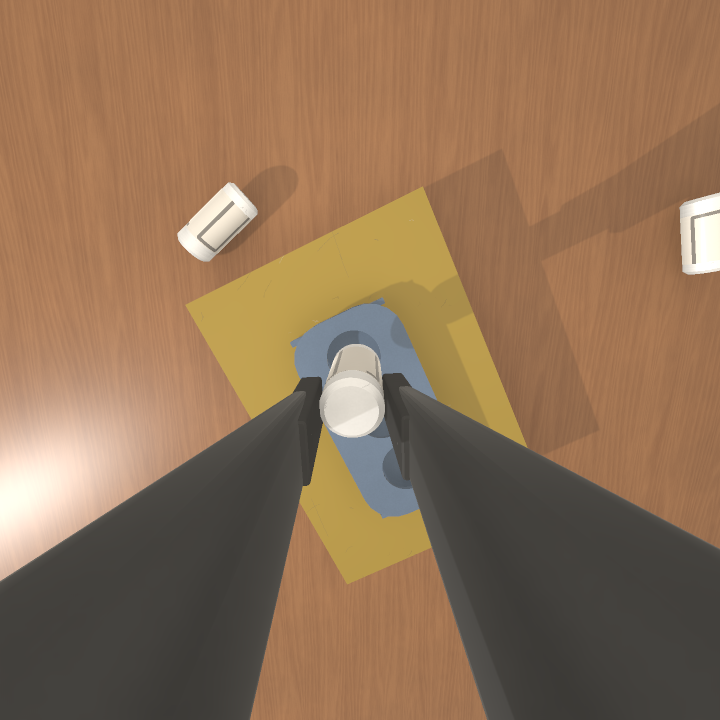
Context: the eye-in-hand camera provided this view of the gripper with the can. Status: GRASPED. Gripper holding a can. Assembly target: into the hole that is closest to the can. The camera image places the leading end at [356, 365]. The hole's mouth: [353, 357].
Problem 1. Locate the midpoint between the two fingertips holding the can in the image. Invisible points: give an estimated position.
[352, 396]
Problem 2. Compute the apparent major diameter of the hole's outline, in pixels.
54 px
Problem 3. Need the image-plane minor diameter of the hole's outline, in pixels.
53 px
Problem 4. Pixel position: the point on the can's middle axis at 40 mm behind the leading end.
[352, 404]
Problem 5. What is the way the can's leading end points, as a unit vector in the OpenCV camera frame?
[0.03, -0.30, 0.95]
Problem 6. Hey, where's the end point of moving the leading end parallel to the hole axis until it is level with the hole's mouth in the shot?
[355, 357]
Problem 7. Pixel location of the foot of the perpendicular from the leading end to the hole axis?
[354, 364]
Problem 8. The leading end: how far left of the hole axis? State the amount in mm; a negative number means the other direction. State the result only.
-1
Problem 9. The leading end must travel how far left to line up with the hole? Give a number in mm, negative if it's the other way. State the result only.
1
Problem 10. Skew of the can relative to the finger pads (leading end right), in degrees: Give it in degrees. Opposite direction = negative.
4
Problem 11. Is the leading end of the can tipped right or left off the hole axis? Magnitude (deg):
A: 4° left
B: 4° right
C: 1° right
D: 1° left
B
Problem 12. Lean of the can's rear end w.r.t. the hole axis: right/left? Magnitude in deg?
Left, 4°
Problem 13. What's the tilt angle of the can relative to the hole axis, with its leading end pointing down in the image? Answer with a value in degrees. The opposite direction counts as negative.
-7
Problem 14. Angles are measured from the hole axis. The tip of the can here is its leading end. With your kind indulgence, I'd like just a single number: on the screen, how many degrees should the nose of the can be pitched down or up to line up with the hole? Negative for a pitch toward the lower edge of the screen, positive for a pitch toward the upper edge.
-7°
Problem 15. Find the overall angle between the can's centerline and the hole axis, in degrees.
8°
